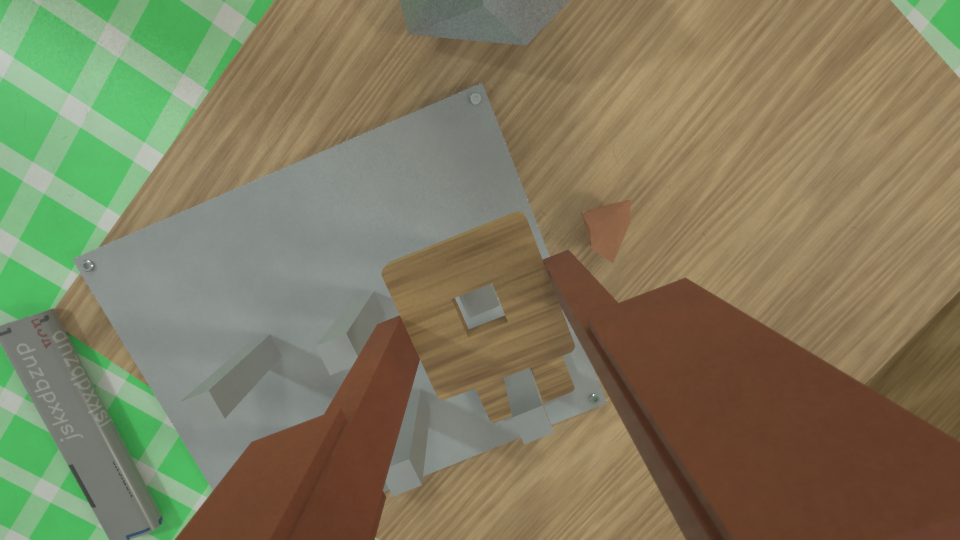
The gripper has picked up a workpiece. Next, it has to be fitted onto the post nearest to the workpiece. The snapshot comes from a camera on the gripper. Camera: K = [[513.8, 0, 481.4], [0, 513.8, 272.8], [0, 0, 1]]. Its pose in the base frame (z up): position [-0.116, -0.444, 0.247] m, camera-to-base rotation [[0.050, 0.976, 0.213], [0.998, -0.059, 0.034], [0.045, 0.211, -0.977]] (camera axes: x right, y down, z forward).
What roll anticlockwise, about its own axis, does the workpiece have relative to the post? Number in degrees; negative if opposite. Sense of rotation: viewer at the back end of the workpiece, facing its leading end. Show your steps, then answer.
Across its leading end, its midline runs from [413, 329] to [548, 277]
Matched to the post, that would run from [413, 330] to [547, 276]
So it's rolled about 1° clockwise
Answer: -1
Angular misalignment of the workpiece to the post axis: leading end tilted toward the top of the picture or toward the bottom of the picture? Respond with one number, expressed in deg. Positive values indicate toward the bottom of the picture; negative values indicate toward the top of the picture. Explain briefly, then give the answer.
Leading end at [479, 303]
10 mm back along its center line: [480, 313]
If it were straight, that would be at [481, 312]
The difference has a component of 0.6 px toward the bottom of the picture
At about 3.3 px/mm, that's 0.6 / 3.3 = 0.2 mm
Its back end leans asin(0.2 / 10) = 1° that way, so its leading end points toward the top of the picture
Answer: -1
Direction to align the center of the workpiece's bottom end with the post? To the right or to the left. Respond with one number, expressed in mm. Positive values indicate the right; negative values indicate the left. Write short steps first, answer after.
Leading end at [479, 303], post at [477, 296]
Gap along the axis ≈ 24.4 mm
Pushed straight on, it lands at [477, 285]
Its miss has a component of 0.7 px to the left
Scale that way ≈ 2.8 px/mm
Offset = 0.7 / 2.8 = 0.2 mm
Answer: 0.2
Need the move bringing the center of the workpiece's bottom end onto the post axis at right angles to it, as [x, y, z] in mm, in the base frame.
[4.3, 0.0, 0.0]
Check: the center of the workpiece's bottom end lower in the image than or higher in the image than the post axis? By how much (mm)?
4.3 mm higher
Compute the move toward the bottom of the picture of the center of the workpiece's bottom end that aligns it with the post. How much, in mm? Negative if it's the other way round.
4.3
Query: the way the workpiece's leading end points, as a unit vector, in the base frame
[-0.02, 0.04, -1.00]
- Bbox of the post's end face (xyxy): [455, 275, 499, 318]
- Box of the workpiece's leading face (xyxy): [383, 208, 572, 391]
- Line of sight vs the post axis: 15°
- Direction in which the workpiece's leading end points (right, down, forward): [-0.01, -0.23, 0.97]
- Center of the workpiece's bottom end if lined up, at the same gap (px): [480, 317]
